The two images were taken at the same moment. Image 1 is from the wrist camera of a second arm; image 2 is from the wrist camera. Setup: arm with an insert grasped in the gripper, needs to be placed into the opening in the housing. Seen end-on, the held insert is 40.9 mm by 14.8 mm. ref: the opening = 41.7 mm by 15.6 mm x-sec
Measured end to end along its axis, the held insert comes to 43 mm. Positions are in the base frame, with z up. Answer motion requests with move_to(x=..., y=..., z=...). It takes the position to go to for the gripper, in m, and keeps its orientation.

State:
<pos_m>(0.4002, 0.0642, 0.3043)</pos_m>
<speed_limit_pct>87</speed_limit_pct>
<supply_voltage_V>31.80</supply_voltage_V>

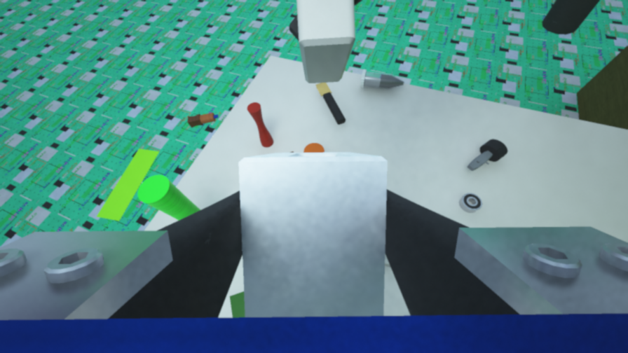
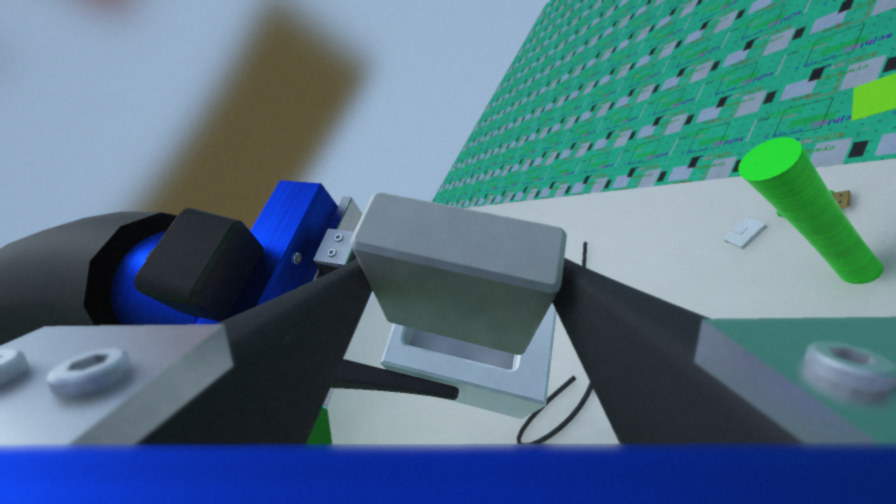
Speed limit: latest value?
87%
